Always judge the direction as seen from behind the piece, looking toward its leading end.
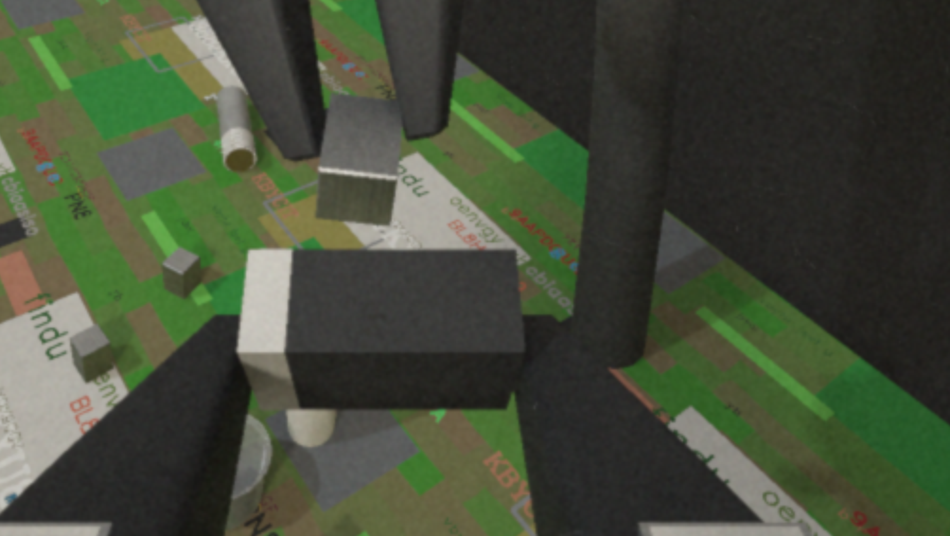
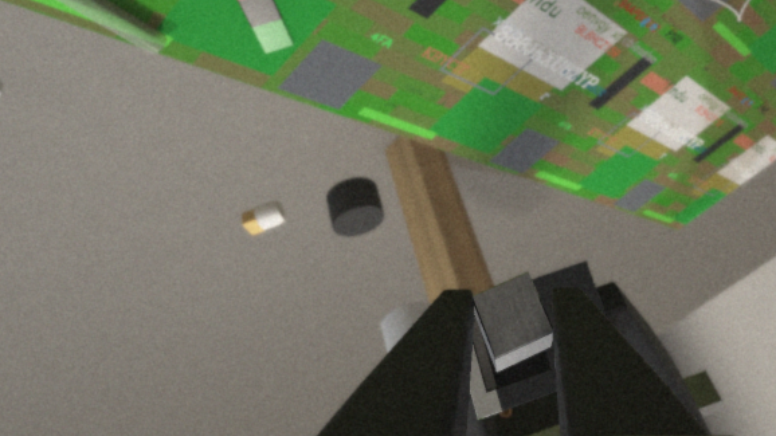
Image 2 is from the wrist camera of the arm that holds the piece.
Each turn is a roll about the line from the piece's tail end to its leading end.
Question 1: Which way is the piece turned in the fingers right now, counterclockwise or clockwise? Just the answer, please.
counterclockwise
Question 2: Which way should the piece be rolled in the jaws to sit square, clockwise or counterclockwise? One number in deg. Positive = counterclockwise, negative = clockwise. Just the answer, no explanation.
-23
